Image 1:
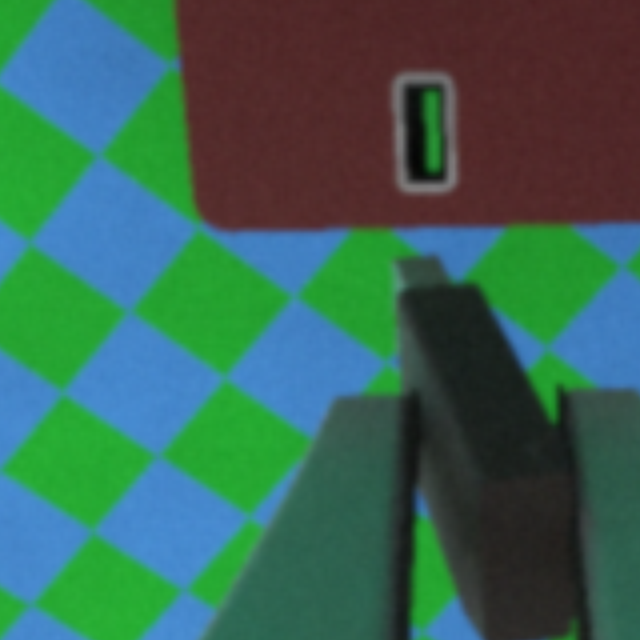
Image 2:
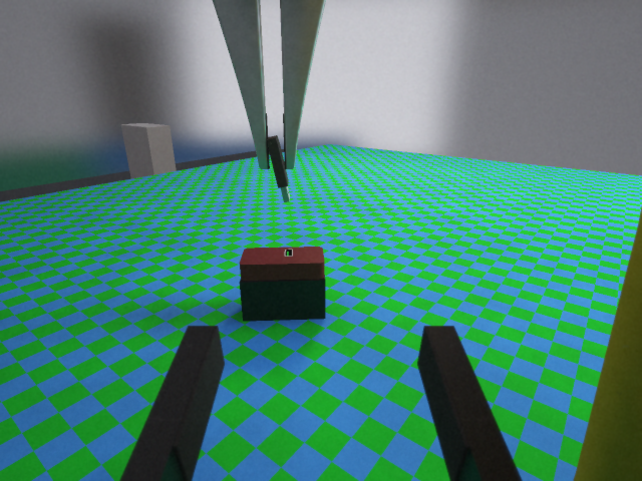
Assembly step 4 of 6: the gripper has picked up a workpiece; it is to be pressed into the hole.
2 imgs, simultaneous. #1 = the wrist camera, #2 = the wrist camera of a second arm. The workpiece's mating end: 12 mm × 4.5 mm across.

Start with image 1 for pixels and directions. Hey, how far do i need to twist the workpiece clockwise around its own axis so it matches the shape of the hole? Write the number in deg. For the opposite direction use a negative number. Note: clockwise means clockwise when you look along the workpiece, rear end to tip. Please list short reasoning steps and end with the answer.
Across its tip, its midline runs from (394, 316) to (441, 311)
Matched to the hole, that would run from (394, 316) to (441, 311)
So it's rolled about 0°
Final answer: 0
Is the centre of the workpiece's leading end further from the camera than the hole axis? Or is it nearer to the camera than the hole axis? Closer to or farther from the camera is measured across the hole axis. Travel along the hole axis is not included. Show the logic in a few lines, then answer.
Image 1: tip at (418, 313), hole at (425, 133)
Image 2: tip at (287, 199), hole at (288, 252)
Let g be the gap along the axis, d the offset away from image 1's camera, and s the offset to the right in image 1
s ≈ 0.4 mm
In image 1 it looks 17.1 mm out along the axis: 0.32 g + 0.95 d = 17.1
In image 2 it looks 40.3 mm out along the axis: 0.92 g + 0.39 d + 0.05 s = 40.3
Solving: g = 42.2 mm, d = 3.8 mm
Final answer: Further
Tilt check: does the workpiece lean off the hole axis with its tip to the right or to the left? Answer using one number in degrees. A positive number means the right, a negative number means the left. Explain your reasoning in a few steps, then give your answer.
Tip at (418, 313)
30 mm back along its center line: (480, 455)
If it were straight, that would be at (409, 466)
The difference has a component of 70.2 px to the right
At about 12.44 px/mm, that's 70.2 / 12.44 = 5.6 mm
Its rear end leans asin(5.6 / 30) = 11° that way, so its tip points to the left
Final answer: -11
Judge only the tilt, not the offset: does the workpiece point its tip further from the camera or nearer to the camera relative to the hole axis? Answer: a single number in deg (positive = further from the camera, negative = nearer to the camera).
2
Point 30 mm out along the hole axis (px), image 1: (419, 228)
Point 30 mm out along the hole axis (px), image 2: (287, 216)
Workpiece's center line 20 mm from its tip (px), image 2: (281, 174)
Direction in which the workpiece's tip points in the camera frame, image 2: [0.19, 0.90, 0.39]
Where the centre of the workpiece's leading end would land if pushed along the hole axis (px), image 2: (288, 250)
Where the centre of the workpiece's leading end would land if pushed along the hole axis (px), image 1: (426, 165)
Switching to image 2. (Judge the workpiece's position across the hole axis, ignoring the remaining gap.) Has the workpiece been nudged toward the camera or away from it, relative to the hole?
Away from it
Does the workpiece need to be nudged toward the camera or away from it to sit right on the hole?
Toward it
